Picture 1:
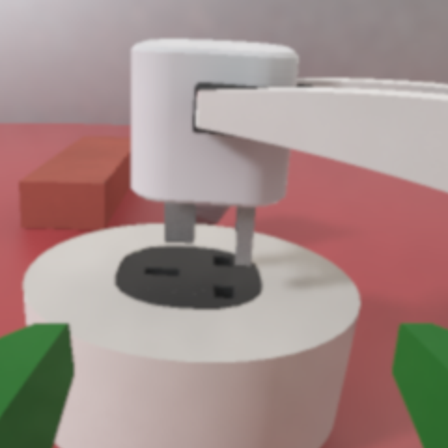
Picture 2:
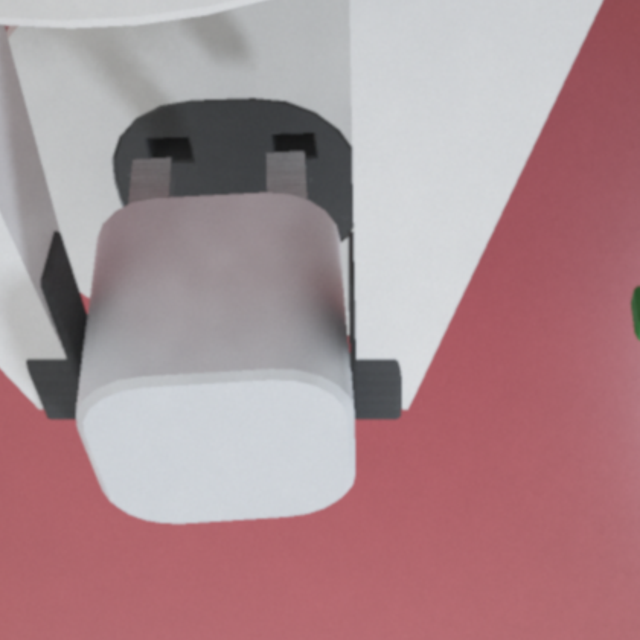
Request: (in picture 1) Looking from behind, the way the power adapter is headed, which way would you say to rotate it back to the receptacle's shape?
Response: Counterclockwise.

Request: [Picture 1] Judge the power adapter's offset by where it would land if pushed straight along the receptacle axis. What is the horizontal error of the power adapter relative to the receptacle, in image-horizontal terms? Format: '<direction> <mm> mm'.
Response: right 4.4 mm

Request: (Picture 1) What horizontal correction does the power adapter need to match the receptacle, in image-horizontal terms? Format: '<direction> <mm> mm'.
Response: left 4.4 mm

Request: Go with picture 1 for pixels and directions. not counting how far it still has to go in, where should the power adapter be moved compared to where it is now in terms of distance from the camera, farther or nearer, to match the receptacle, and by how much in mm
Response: nearer, 0.9 mm

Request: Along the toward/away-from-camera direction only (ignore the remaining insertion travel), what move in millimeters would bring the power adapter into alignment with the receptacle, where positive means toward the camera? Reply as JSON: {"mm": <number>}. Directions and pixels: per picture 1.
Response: {"mm": 0.9}

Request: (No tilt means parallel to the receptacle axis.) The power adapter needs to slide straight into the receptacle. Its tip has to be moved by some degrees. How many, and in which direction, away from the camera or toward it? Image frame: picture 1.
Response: 4 degrees, toward the camera.

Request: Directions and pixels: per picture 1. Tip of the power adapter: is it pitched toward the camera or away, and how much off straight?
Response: Away, 4°

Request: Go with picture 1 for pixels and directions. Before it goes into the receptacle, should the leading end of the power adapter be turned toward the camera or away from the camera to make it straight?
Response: toward
